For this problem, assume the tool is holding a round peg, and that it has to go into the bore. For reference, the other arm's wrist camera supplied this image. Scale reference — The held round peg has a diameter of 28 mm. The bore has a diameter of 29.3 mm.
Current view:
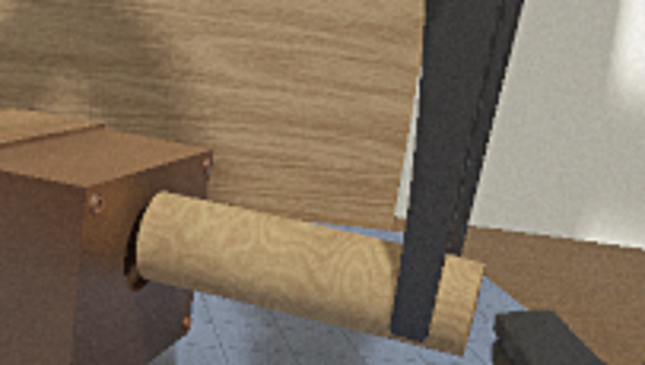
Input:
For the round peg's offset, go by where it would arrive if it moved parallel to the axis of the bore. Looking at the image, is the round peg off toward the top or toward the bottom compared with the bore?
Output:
It's off toward the top of the image.

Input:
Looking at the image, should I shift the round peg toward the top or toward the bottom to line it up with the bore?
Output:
Shift it toward the bottom of the image.

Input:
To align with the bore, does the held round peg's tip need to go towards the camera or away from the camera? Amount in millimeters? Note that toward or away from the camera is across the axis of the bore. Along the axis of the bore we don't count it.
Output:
Hard to tell from this view: somewhere between 4 mm towards and 8 mm away. I'd look again from closer, or from another side.

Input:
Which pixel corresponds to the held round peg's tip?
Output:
(156, 235)

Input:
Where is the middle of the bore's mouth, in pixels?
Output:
(144, 247)

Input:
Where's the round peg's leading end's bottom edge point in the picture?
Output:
(146, 278)

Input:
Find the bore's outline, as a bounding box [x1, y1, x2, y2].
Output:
[124, 202, 163, 291]

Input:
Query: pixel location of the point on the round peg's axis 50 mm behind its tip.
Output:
(307, 270)

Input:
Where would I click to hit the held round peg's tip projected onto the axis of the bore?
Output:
(154, 249)

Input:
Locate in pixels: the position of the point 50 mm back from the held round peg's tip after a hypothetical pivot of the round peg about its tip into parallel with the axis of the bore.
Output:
(307, 270)

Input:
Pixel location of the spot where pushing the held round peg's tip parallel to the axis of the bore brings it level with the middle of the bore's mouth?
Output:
(146, 233)
